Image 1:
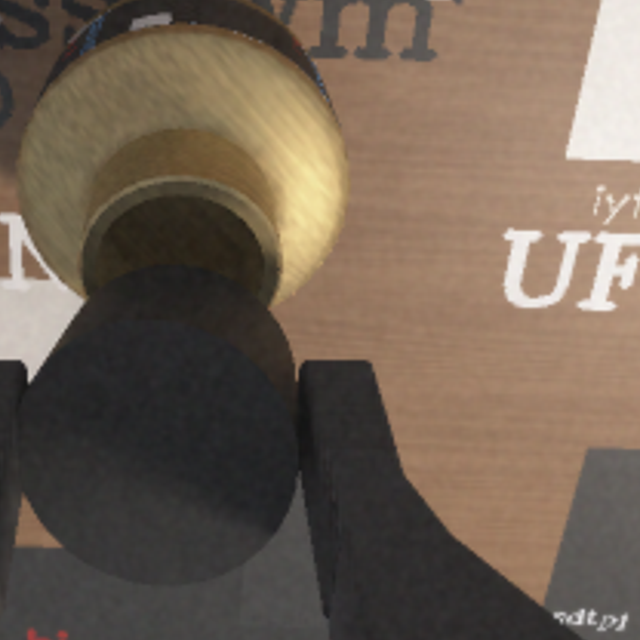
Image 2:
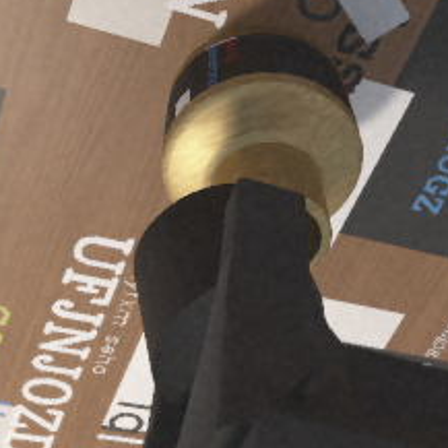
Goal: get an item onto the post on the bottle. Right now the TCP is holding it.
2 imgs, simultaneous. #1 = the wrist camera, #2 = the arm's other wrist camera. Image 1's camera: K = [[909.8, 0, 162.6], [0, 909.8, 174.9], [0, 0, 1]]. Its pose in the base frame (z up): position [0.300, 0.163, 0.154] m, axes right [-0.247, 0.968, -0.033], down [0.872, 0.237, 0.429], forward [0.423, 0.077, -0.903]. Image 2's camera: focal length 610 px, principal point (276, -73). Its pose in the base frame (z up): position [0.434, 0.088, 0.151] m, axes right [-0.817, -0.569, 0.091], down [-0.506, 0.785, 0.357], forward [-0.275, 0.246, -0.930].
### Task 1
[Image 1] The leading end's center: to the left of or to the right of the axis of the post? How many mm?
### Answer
0.0 mm
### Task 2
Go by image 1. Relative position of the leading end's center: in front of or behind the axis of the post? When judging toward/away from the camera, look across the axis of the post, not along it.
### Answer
Behind
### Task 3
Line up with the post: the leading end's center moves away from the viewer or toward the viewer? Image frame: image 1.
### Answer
Toward
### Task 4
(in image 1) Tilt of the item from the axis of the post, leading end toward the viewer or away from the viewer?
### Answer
Away
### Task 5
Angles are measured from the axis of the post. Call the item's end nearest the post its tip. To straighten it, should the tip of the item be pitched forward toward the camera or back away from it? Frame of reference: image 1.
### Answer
The tip should be pitched forward toward the camera.
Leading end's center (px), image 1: (176, 378)
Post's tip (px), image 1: (179, 270)
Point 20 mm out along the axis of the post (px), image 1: (176, 362)
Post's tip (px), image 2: (271, 241)
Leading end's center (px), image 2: (210, 246)
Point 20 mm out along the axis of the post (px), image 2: (280, 328)
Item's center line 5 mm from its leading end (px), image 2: (216, 265)
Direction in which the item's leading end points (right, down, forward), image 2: [-0.36, -0.33, 0.87]
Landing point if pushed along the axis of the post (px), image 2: (210, 228)
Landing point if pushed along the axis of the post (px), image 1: (176, 357)
